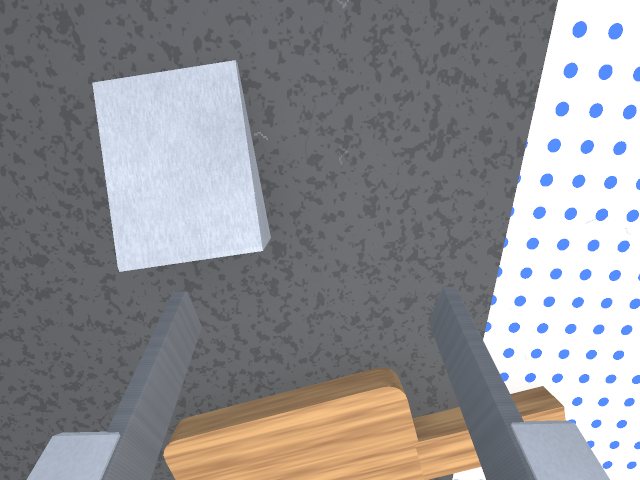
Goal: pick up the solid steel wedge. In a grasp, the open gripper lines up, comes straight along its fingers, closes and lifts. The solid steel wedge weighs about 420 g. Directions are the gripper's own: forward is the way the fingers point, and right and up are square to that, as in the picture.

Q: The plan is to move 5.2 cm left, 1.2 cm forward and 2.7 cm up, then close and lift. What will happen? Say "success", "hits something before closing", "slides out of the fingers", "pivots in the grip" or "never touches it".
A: never touches it
